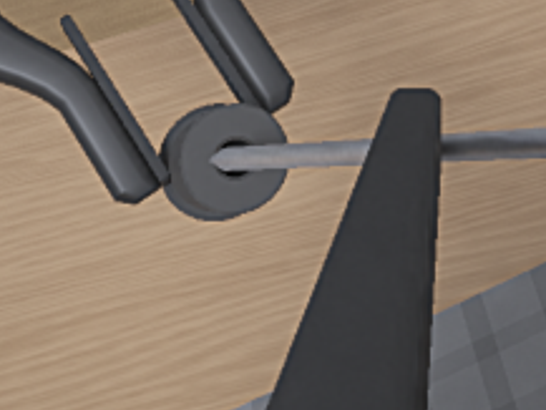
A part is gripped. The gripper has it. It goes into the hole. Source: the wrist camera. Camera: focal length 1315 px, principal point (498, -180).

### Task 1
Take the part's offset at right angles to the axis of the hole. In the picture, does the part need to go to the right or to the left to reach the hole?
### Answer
It needs to go to the right.
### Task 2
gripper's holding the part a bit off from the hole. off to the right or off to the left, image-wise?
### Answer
to the left
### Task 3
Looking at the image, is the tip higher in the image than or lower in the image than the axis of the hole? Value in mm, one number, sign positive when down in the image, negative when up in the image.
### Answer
0
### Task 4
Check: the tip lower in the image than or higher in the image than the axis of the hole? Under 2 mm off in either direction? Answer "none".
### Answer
none
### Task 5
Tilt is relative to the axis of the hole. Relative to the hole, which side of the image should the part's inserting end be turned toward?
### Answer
Right
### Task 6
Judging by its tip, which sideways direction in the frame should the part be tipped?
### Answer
Right
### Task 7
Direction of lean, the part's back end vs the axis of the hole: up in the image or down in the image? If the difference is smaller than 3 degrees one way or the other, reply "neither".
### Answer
neither
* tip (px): (210, 159)
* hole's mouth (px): (236, 158)
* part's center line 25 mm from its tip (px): (307, 154)
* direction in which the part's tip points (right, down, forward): [-0.63, 0.22, 0.75]
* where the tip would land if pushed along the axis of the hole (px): (210, 159)
